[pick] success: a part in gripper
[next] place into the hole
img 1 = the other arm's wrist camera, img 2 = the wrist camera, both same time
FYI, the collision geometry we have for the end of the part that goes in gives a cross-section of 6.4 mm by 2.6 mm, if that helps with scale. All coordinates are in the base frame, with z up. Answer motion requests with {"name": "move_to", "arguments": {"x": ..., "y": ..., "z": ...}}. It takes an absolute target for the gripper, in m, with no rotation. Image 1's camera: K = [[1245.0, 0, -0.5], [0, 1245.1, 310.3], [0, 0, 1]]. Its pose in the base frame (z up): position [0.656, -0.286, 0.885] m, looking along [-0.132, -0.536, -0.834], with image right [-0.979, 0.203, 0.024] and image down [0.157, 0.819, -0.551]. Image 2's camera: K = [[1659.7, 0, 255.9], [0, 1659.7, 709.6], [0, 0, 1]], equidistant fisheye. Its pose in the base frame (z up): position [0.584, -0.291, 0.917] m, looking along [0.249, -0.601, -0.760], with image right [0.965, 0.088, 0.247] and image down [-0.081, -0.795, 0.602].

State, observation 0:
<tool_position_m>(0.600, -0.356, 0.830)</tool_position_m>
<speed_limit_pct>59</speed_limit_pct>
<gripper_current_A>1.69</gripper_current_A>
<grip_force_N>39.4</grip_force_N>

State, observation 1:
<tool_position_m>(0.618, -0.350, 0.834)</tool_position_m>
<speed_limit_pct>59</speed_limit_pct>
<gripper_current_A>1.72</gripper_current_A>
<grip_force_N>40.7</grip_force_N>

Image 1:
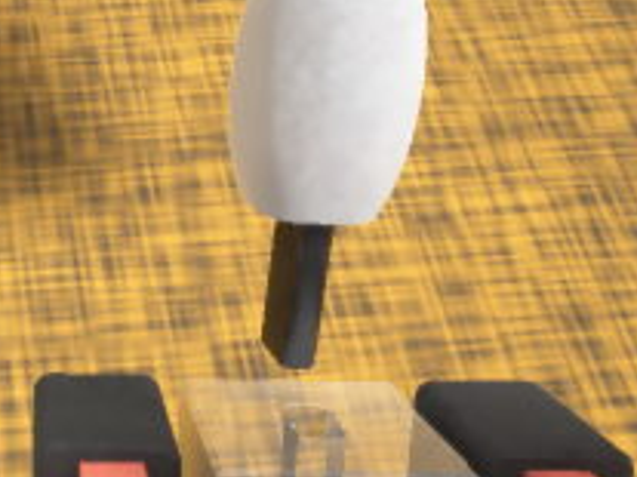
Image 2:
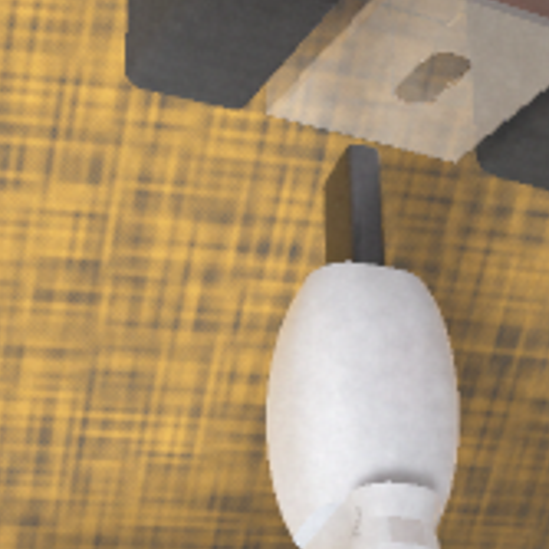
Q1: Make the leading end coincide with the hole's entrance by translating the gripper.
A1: {"name": "move_to", "arguments": {"x": 0.621, "y": -0.341, "z": 0.841}}
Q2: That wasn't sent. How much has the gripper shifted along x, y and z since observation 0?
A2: (0.018, 0.006, 0.004)
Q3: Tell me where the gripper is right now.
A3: (0.618, -0.350, 0.834)
